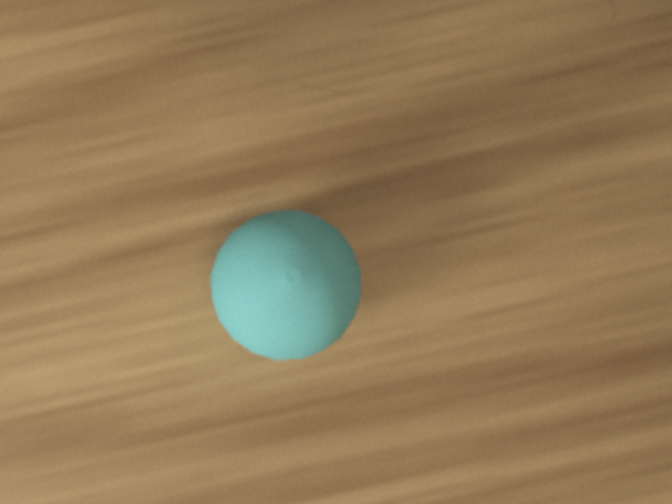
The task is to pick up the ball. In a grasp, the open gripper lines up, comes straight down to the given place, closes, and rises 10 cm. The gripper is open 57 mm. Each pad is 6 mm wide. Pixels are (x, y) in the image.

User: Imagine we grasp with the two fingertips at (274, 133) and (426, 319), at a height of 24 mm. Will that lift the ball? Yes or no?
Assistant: No
